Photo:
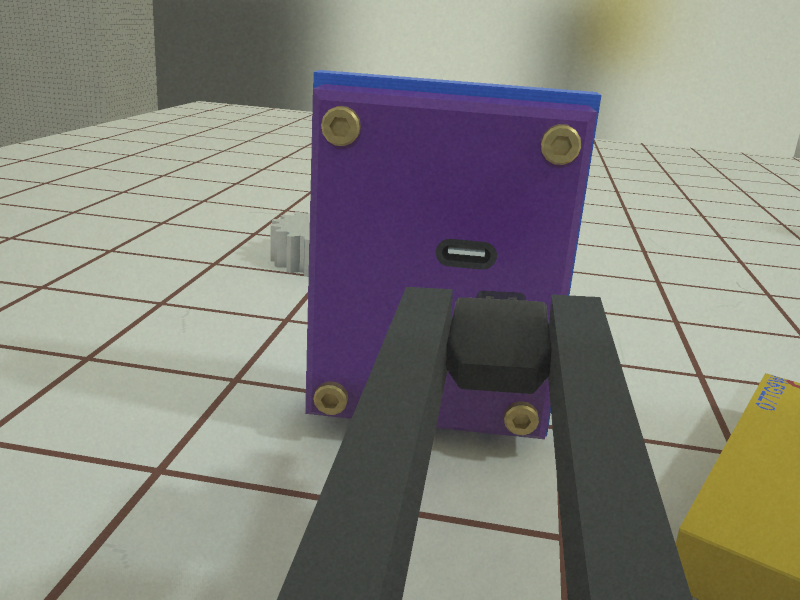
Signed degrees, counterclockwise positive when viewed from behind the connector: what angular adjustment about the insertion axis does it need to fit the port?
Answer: -4

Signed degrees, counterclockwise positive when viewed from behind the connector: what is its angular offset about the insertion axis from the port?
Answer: +4

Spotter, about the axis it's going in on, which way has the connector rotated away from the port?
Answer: Counterclockwise

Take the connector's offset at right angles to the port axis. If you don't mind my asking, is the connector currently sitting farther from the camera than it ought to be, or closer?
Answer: farther

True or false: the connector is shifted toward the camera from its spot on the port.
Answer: False

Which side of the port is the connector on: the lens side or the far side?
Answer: the far side

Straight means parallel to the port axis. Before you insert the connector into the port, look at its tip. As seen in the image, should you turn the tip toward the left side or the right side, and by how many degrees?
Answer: The left side, 3 degrees

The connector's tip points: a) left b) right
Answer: b

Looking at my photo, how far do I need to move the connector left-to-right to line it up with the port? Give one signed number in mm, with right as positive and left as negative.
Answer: -6 mm

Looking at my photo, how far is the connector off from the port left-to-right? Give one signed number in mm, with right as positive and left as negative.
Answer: +6 mm
